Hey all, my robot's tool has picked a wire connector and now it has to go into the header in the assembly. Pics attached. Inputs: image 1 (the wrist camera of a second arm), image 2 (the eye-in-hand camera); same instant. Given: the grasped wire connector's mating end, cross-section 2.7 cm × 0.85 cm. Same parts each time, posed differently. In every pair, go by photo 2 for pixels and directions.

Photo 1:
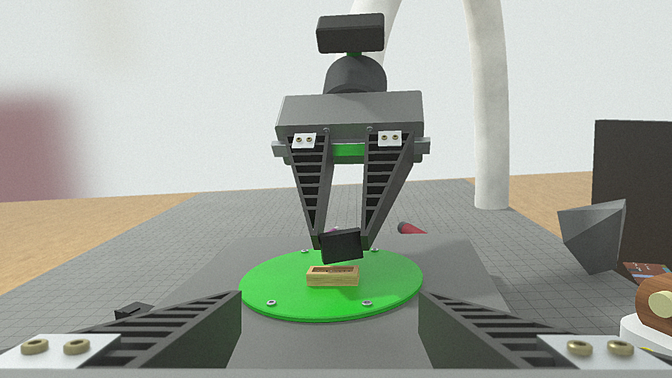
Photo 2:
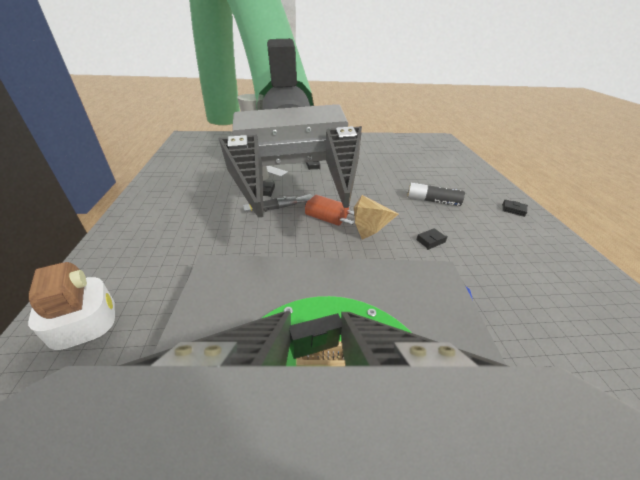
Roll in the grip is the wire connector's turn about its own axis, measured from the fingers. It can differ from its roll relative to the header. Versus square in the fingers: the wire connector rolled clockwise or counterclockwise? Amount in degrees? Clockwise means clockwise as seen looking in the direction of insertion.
20° counterclockwise
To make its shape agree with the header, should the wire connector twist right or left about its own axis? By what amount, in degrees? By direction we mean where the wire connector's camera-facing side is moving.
20° left
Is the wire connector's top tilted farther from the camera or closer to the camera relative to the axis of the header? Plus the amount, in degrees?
1° farther
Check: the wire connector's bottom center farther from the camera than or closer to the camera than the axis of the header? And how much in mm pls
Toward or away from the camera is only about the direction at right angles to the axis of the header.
0.8 mm closer

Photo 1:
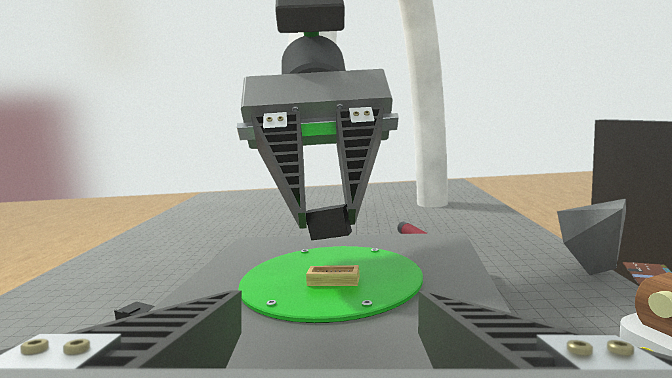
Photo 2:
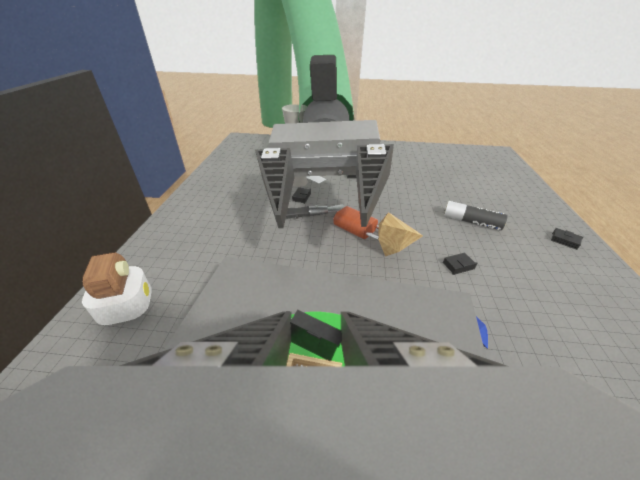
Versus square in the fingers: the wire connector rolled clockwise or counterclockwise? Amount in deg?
23° clockwise
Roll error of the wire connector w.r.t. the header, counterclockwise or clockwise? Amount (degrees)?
12° clockwise
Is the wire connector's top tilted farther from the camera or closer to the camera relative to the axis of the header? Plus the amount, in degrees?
2° closer
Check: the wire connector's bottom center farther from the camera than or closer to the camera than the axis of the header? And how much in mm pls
2.1 mm farther
